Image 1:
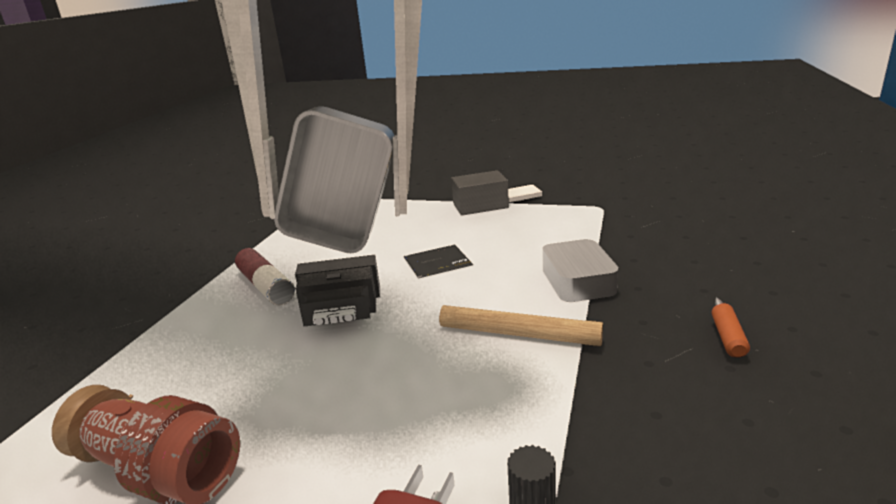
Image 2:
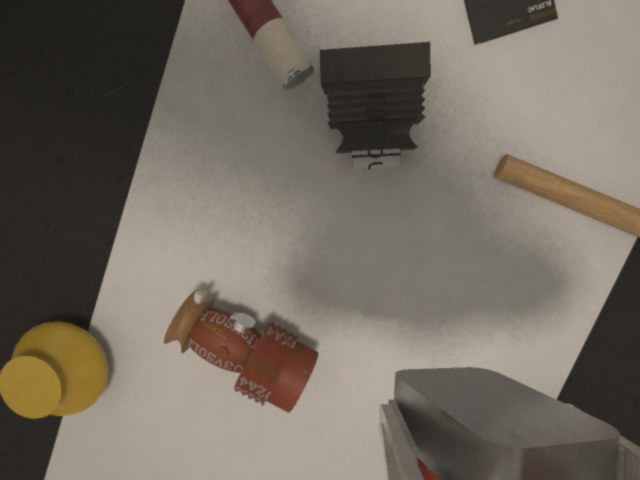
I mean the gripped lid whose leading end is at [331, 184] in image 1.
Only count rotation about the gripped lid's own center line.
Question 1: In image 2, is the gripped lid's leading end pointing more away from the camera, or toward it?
away
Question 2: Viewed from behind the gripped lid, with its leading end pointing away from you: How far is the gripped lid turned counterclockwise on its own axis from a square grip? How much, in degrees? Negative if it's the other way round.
+17
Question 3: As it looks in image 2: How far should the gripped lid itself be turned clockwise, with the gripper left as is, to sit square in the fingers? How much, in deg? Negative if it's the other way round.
+17
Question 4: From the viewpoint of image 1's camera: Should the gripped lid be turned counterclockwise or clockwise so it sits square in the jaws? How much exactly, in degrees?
counterclockwise, 17°
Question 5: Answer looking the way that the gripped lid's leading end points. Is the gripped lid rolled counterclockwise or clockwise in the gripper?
counterclockwise
